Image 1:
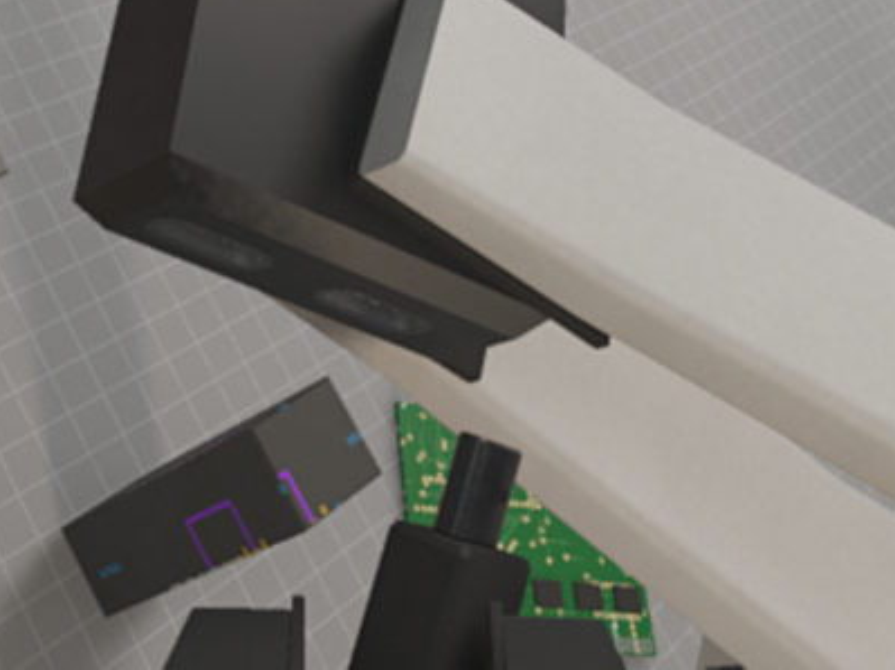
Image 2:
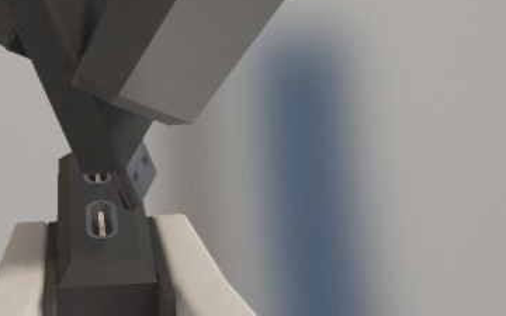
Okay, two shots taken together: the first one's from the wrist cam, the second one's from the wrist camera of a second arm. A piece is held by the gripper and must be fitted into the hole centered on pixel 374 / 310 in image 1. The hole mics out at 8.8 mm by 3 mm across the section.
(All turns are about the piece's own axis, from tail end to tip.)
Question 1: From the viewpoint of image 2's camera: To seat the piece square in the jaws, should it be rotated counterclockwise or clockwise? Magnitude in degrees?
Clockwise, 27°
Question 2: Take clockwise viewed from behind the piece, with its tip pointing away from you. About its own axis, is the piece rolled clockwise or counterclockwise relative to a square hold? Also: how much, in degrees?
Counterclockwise, 27°
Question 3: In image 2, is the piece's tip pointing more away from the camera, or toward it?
Away
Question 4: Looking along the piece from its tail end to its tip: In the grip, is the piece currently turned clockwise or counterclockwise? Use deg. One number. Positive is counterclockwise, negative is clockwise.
27
